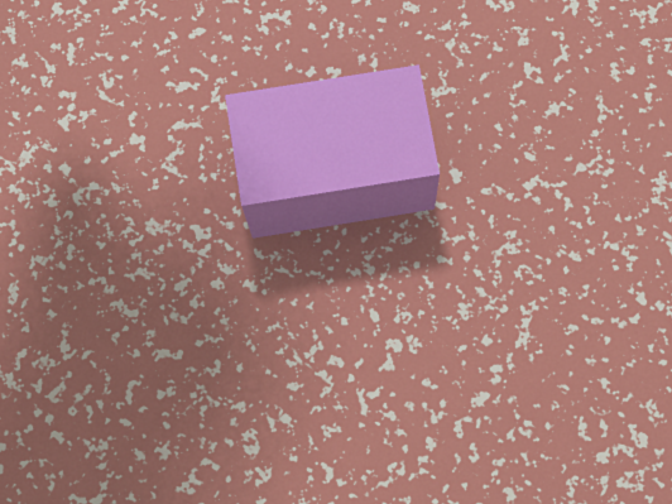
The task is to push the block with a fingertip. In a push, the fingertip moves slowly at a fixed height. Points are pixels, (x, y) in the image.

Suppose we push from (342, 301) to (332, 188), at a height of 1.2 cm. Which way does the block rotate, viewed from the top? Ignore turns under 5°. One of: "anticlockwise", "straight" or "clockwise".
straight
